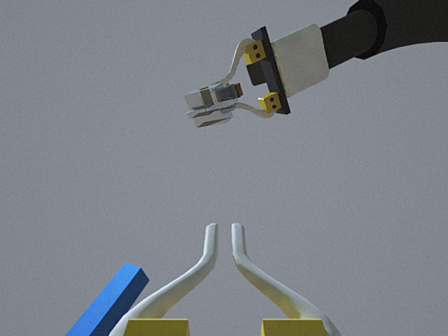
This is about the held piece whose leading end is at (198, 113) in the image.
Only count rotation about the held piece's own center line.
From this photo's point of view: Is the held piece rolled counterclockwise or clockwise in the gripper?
clockwise
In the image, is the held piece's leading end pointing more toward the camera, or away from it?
toward
